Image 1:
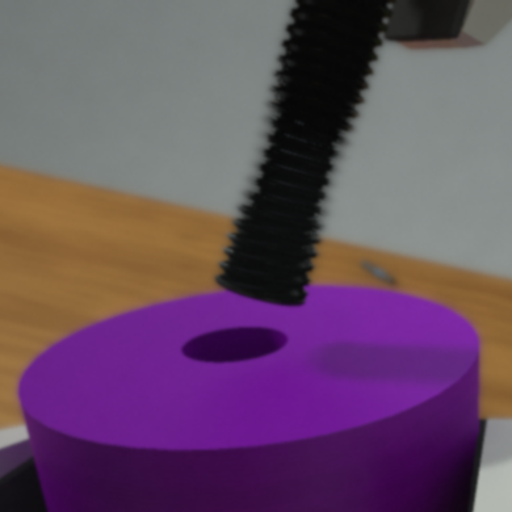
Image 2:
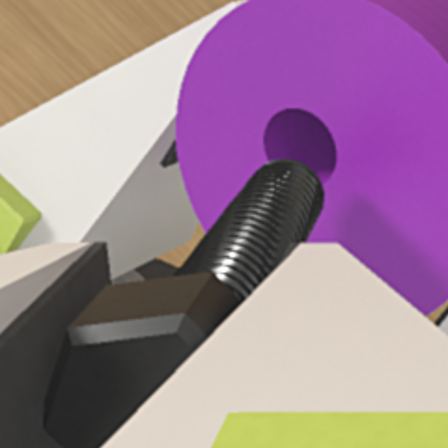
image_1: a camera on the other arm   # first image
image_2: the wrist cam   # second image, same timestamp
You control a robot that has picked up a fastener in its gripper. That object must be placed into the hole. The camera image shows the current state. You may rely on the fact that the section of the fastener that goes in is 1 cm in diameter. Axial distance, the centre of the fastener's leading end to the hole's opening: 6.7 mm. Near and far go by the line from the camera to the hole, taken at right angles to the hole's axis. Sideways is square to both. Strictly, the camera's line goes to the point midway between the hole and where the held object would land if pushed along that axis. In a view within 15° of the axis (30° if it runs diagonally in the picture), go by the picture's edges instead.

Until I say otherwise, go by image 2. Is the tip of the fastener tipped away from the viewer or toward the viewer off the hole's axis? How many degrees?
Away, 18°

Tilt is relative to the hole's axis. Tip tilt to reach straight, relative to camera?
18° toward the camera.

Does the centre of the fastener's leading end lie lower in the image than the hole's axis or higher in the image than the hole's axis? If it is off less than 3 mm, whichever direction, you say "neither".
Lower

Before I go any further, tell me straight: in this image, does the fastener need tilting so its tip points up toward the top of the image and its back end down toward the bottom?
No

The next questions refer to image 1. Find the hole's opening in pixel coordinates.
(236, 343)

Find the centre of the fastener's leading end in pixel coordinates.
(260, 293)

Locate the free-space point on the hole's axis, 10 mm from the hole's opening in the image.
(225, 259)

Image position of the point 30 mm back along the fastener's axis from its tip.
(338, 25)

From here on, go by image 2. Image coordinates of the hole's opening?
(299, 148)

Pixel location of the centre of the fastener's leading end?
(286, 193)

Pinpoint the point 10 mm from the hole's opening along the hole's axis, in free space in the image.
(253, 172)

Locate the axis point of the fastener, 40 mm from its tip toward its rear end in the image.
(179, 363)

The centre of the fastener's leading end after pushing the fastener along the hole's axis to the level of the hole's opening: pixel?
(316, 176)

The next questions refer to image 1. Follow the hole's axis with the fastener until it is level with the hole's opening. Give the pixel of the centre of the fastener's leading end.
(266, 349)

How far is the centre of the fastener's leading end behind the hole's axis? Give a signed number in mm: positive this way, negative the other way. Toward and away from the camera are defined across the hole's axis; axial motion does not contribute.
-3

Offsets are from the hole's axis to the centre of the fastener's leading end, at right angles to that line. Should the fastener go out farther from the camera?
Yes
